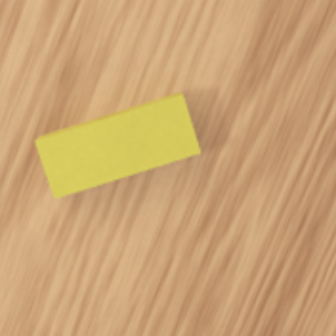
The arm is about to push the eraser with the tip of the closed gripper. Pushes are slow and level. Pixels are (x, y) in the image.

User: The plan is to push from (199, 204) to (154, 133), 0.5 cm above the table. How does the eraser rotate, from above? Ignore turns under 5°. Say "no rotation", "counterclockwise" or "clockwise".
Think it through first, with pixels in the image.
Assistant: In the image, it goes mostly up.
The center of mass is at (118, 144).
The push's line passes right of the center of mass.
Pushing up, right of the center of mass, turns it counterclockwise.
Answer: counterclockwise
